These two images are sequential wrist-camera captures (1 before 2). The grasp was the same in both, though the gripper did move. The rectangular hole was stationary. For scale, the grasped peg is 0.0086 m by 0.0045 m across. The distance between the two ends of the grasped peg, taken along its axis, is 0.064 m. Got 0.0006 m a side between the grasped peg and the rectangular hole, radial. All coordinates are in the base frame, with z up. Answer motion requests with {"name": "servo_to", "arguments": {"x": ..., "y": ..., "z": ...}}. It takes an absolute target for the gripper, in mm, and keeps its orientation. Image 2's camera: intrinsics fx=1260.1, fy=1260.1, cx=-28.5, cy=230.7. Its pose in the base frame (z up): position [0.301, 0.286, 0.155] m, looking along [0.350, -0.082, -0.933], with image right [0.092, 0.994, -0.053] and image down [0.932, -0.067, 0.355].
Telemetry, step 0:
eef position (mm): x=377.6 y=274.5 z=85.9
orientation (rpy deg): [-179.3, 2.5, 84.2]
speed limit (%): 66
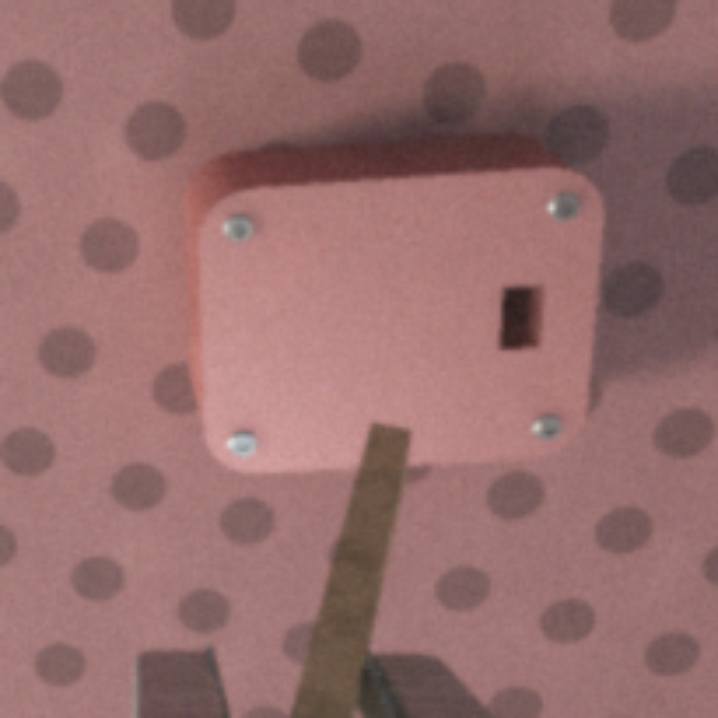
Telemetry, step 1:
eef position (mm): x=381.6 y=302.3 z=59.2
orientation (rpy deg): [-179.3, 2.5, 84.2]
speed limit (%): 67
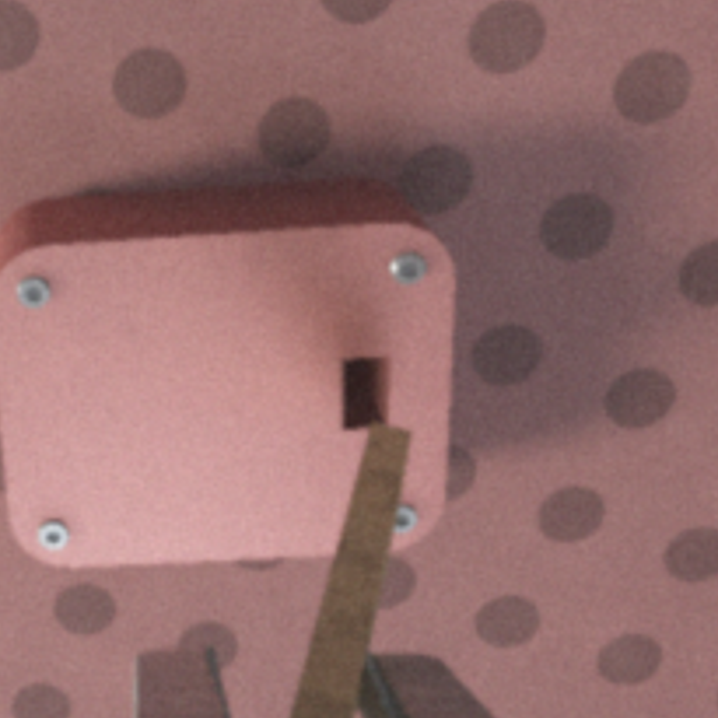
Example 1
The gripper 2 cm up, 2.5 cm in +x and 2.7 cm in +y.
{"name": "servo_to", "arguments": {"x": 406.6, "y": 329.3, "z": 79.2}}
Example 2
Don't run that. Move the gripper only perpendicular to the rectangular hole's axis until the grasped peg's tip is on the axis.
{"name": "servo_to", "arguments": {"x": 377.9, "y": 301.8, "z": 59.2}}
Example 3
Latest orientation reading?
[-179.3, 2.5, 84.2]
